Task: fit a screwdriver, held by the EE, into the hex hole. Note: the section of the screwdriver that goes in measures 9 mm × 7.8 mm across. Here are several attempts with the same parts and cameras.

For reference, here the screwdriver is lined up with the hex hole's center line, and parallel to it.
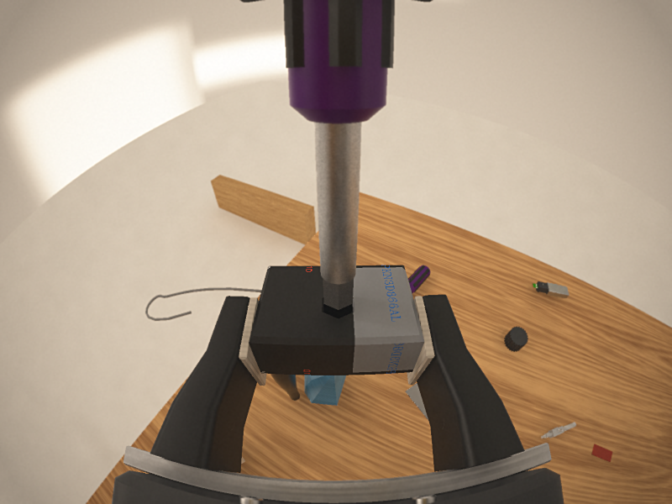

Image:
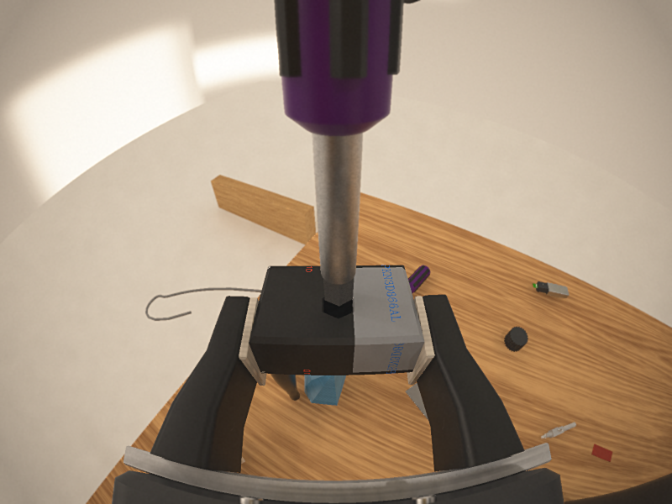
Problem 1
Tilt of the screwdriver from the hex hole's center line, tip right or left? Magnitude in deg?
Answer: 0 deg
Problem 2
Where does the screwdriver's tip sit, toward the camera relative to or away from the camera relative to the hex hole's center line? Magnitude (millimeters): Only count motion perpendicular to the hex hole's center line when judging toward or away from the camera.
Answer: away, 1.8 mm
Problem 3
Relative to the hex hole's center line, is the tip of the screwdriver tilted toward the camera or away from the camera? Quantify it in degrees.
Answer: away, 8 deg
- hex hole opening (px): (338, 304)
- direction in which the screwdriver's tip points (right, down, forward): [0.01, 0.71, 0.71]

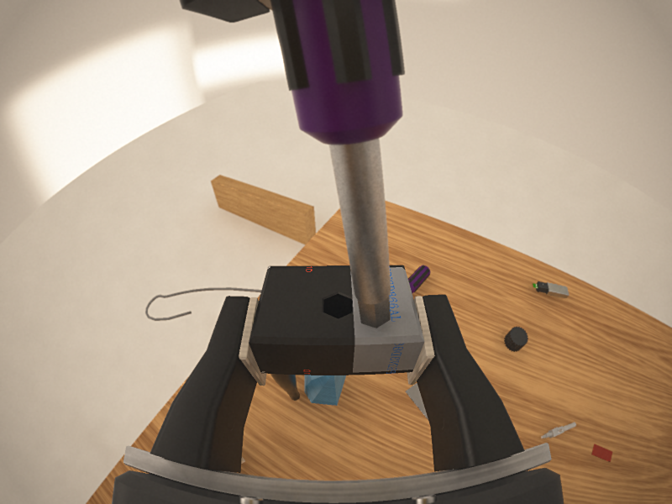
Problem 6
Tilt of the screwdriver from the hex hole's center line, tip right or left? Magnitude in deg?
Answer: right, 9 deg
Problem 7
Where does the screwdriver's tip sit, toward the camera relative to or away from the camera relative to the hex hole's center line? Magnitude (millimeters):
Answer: toward, 4.1 mm
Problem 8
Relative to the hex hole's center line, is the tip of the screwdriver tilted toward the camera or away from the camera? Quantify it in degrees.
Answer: away, 1 deg
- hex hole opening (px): (338, 304)
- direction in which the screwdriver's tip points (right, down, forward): [0.16, 0.79, 0.60]

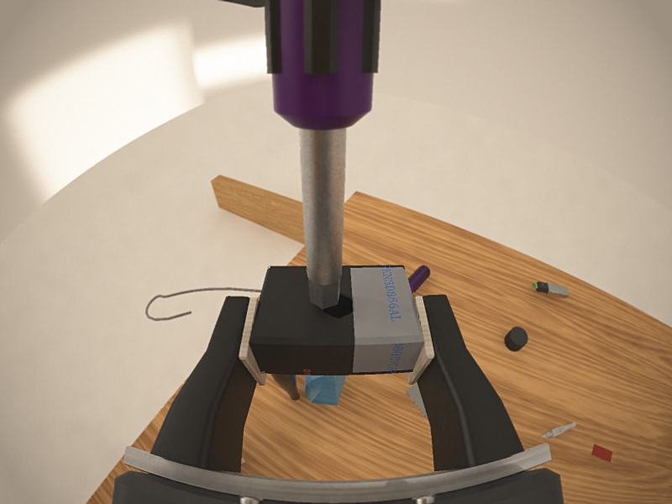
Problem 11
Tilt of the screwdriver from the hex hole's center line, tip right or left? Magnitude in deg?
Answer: left, 1 deg
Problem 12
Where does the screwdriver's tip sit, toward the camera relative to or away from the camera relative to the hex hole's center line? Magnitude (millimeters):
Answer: away, 1.1 mm
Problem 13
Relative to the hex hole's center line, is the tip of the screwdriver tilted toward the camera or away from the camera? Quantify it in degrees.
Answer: away, 2 deg
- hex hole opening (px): (338, 304)
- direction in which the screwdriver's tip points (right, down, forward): [-0.01, 0.77, 0.63]

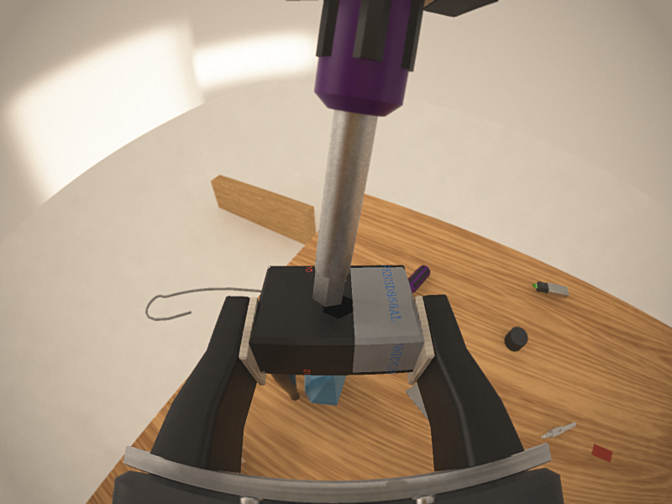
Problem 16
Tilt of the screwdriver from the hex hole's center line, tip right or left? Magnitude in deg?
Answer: left, 8 deg
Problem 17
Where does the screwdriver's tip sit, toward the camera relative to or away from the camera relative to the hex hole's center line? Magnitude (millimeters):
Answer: toward, 0.5 mm
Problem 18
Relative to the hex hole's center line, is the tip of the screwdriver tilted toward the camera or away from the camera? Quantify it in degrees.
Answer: toward, 5 deg
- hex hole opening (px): (338, 304)
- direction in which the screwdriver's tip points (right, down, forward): [-0.13, 0.84, 0.52]

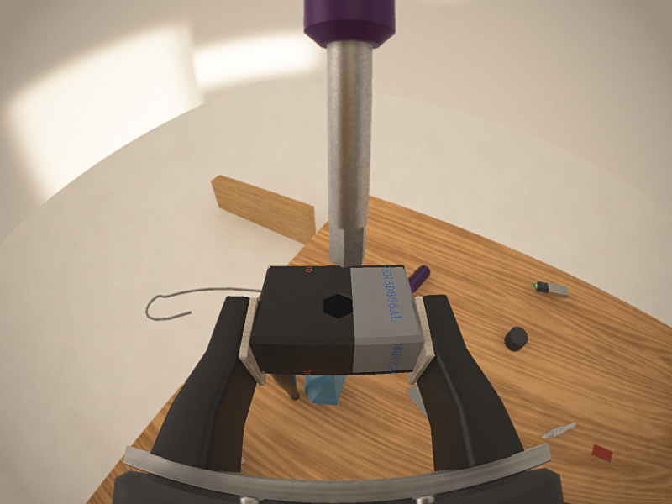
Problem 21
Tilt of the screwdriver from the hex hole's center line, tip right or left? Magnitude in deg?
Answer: 0 deg
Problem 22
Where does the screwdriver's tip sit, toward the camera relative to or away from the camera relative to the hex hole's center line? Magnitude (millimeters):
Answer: toward, 1.1 mm
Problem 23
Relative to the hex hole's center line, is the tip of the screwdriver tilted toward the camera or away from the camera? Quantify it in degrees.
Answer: toward, 8 deg
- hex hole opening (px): (338, 304)
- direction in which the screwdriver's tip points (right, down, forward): [0.00, 0.87, 0.48]

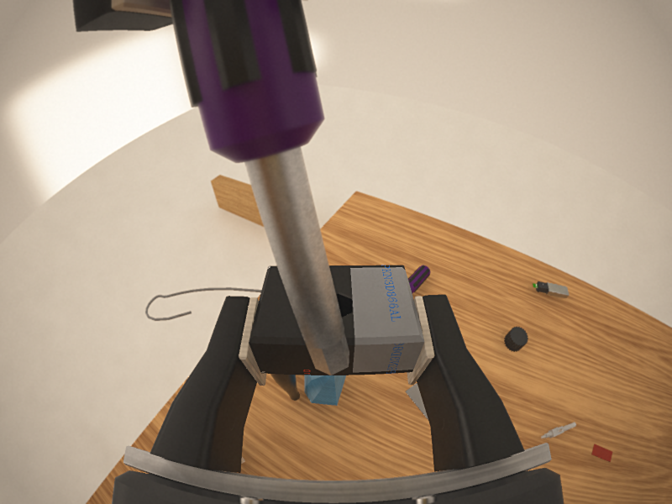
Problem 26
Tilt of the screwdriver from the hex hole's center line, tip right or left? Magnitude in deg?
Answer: right, 11 deg
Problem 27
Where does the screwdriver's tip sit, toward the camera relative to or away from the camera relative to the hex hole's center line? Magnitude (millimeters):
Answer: toward, 19.5 mm
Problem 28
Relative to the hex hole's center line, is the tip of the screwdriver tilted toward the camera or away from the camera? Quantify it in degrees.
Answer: toward, 8 deg
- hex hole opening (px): (338, 304)
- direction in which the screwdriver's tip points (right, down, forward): [0.19, 0.86, 0.48]

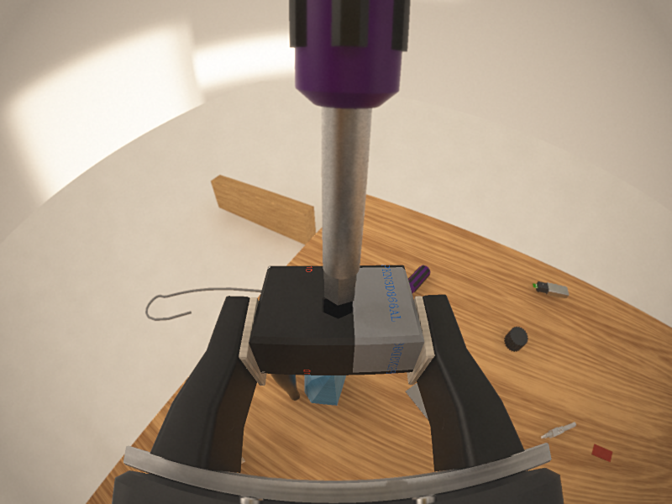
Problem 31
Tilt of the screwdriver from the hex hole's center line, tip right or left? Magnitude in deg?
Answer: left, 1 deg
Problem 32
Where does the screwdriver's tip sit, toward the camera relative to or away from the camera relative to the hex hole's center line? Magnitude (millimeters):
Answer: toward, 1.3 mm
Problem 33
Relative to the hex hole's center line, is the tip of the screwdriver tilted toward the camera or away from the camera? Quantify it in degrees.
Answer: away, 2 deg
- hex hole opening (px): (338, 304)
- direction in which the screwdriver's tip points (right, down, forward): [-0.02, 0.77, 0.63]
